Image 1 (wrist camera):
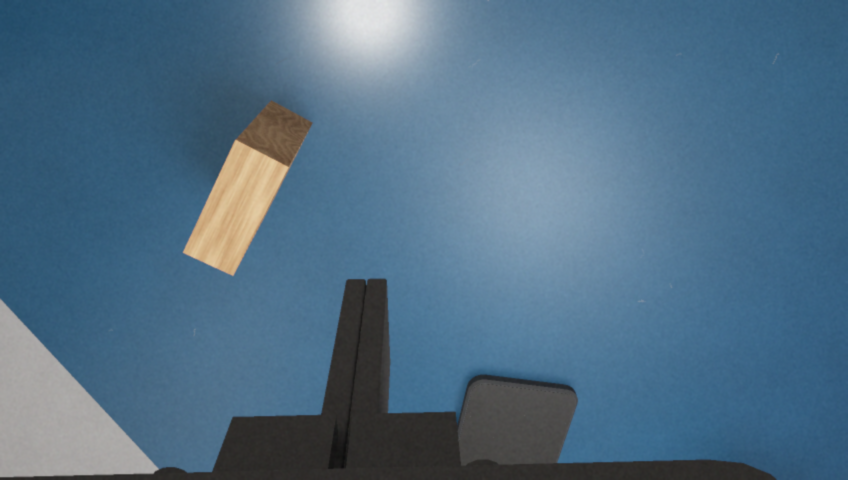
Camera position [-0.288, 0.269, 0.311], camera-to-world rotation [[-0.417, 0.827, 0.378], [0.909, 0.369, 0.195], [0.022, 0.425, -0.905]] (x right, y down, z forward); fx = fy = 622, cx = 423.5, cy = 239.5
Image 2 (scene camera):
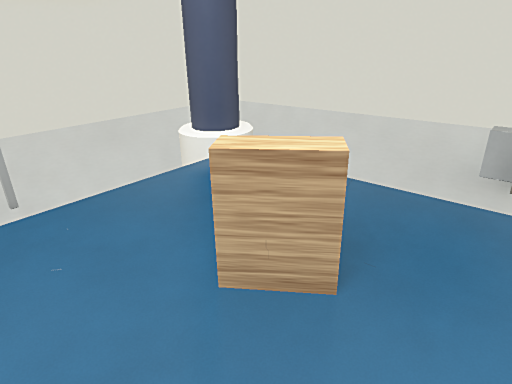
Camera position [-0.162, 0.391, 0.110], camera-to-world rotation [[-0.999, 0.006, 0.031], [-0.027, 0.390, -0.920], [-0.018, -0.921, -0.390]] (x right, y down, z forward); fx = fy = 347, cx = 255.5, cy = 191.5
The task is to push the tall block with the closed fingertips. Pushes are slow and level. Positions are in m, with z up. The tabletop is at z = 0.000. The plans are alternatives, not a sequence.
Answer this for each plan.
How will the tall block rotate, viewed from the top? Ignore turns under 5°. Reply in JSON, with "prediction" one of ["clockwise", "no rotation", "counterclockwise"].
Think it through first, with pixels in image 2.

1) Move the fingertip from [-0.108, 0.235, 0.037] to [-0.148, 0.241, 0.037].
Center of mass: [278, 215]
Path: [157, 204] to [237, 208]
The line of the push goes through the center of mass.
That leaves almost no lever to turn it.
Answer: {"prediction": "no rotation"}

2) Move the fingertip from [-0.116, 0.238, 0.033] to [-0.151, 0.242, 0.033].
Center of mass: [278, 215]
Path: [172, 216] to [243, 219]
The line of the push goes through the center of mass.
That leaves almost no lever to turn it.
Answer: {"prediction": "no rotation"}
